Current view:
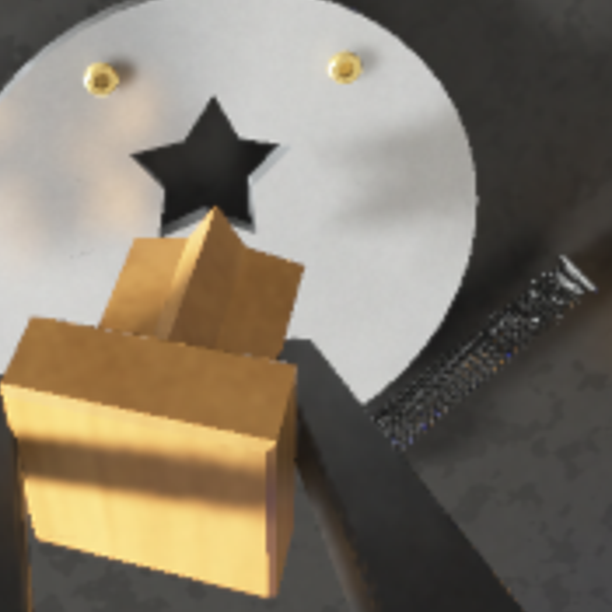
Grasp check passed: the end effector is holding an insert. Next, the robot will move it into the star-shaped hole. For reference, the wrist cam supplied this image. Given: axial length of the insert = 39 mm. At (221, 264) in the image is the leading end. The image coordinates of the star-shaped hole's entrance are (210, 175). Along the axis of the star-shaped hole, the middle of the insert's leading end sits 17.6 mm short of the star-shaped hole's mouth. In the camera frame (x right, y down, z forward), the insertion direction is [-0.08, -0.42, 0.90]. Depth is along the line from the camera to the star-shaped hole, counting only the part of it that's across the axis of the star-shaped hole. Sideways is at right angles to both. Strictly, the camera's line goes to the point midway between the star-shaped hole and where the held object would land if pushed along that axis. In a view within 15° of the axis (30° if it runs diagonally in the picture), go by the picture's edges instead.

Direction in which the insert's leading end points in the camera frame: [0.34, -0.66, 0.67]
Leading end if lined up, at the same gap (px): (236, 228)
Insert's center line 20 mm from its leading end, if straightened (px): (255, 341)
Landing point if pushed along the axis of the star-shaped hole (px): (196, 208)
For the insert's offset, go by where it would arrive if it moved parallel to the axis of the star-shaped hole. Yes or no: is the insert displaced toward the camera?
No
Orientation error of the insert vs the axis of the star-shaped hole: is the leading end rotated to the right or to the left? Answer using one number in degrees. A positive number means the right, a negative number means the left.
30
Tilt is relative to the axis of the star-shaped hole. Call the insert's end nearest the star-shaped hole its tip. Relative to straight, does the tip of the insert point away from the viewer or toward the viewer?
toward
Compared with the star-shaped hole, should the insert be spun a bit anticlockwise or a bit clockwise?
clockwise
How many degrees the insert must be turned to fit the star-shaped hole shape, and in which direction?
4° clockwise
